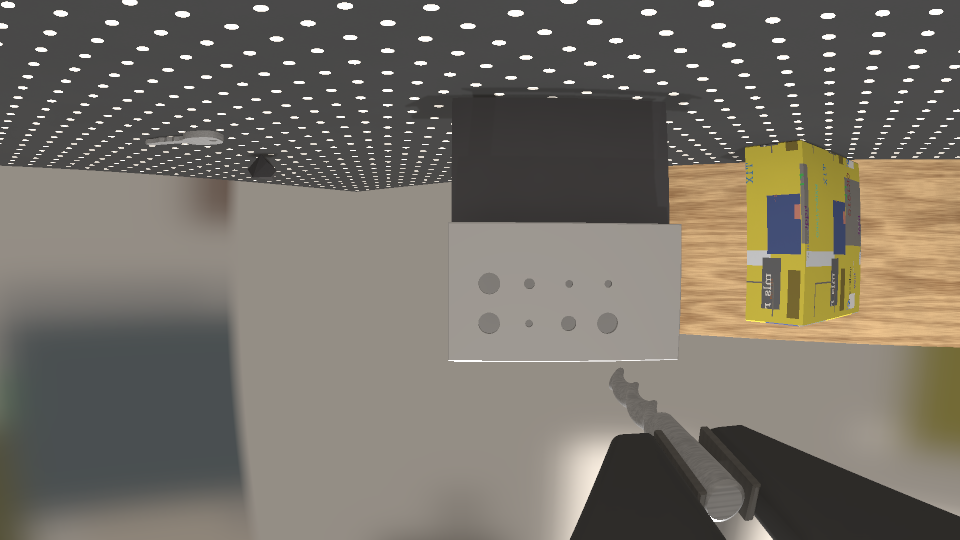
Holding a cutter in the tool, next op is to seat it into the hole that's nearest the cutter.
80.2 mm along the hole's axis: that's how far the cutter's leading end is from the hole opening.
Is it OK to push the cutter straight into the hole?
Yes. It's lined up and straight, so guide it straight in.

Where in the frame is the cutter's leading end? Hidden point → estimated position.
(616,378)

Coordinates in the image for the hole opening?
(568,323)

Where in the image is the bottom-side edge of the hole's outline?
(568,331)

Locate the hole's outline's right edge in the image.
(576,323)

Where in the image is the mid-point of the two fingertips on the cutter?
(678,443)

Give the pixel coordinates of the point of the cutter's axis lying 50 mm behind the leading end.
(706,481)

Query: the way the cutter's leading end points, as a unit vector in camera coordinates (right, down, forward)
[0.05, -0.02, 1.00]

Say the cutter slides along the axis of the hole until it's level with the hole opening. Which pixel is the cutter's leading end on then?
(568,323)

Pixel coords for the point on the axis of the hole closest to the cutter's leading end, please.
(616,378)
